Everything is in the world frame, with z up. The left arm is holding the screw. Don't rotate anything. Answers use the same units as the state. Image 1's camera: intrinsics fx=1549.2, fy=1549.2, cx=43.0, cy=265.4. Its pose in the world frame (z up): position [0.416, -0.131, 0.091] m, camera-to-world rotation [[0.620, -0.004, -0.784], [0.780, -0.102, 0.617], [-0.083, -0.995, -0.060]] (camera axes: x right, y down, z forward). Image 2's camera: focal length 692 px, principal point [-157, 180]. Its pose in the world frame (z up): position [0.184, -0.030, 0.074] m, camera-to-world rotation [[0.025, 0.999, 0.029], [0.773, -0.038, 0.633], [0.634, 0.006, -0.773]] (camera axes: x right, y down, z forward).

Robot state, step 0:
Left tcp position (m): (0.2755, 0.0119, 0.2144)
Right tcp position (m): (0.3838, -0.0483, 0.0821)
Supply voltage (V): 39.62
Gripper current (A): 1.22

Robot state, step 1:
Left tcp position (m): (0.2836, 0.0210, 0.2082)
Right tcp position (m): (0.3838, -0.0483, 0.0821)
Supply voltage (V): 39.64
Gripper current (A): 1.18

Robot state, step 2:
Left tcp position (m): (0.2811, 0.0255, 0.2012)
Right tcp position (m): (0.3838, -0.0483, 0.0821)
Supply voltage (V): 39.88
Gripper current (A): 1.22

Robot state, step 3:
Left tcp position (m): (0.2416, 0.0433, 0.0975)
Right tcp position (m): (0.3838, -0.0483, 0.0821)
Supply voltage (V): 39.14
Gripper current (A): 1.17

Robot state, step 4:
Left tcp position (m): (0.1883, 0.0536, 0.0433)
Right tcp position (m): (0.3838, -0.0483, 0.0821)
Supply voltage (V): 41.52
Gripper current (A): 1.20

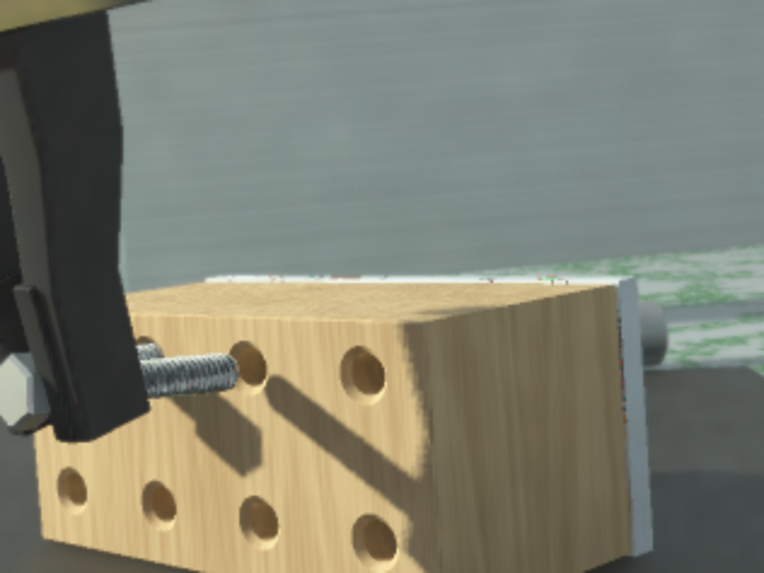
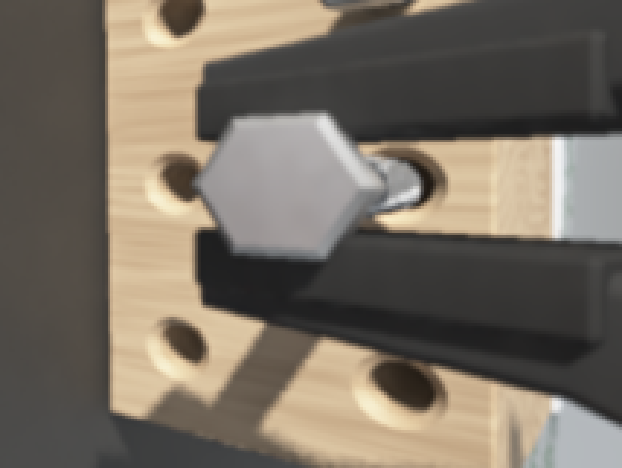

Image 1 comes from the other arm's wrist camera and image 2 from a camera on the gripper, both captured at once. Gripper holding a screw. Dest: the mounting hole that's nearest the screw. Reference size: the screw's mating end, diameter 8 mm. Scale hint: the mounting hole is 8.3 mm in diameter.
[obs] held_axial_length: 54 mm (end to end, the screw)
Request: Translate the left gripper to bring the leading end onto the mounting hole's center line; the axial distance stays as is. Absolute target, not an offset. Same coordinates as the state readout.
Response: (0.1883, 0.0536, 0.0433)
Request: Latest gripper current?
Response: 1.20 A
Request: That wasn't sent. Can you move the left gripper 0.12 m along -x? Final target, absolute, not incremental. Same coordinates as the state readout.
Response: (0.0683, 0.0536, 0.0433)
